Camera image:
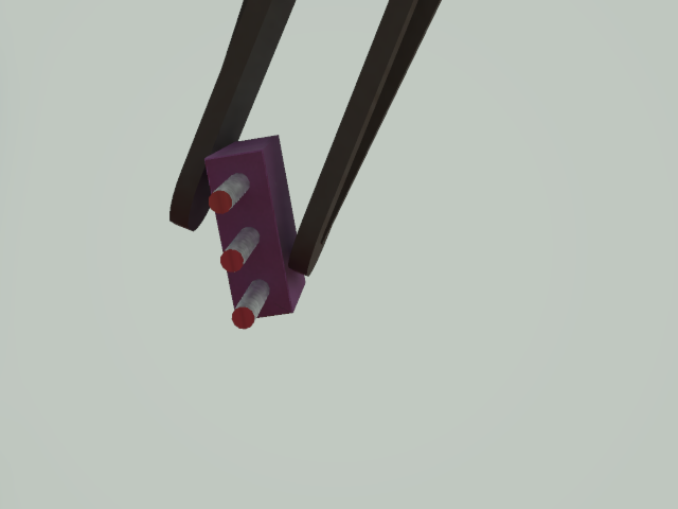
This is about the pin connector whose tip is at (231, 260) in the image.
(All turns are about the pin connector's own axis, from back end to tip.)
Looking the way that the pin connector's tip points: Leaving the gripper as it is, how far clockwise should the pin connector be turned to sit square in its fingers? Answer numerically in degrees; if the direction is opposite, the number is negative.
-29
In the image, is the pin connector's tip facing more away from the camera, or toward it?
toward
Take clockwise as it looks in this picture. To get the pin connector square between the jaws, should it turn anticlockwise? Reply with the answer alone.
no
